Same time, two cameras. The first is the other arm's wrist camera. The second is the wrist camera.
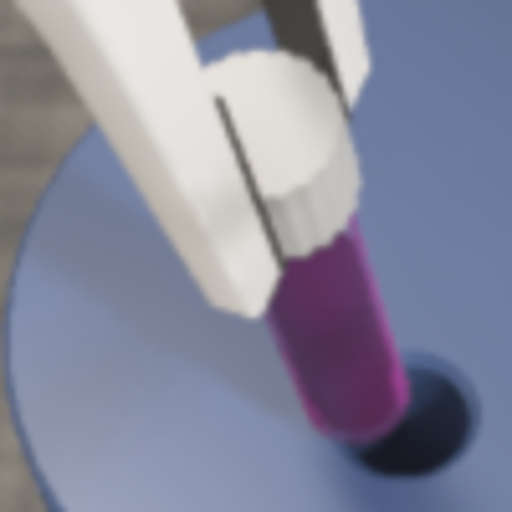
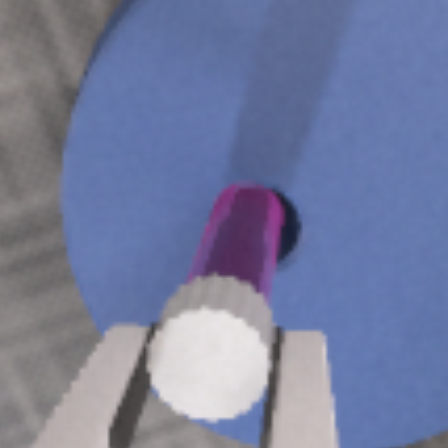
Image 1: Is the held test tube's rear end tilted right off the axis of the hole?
No
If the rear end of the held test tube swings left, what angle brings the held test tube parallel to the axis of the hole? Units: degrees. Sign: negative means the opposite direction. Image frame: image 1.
-4.5
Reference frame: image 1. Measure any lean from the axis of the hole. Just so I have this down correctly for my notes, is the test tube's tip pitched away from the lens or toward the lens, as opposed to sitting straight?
Away
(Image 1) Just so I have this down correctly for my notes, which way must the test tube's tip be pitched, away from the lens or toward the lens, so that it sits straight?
Toward
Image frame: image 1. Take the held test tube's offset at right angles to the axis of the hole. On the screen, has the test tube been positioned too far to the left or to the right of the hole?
It has been positioned too far to the left.
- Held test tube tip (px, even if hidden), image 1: [356, 397]
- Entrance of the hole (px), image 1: [404, 414]
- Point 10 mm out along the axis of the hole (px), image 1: [399, 369]
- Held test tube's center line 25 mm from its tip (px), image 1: [322, 304]
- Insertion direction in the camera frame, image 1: [-0.01, 0.51, 0.86]
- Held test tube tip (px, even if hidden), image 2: [248, 214]
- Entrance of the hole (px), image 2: [259, 230]
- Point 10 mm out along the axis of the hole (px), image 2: [265, 248]
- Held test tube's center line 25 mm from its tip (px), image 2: [235, 263]
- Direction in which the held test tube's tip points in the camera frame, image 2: [0.00, -0.41, 0.91]
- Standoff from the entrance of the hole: 5 mm
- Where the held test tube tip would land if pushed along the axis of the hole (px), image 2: [245, 205]
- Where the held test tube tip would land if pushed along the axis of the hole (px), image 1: [359, 420]
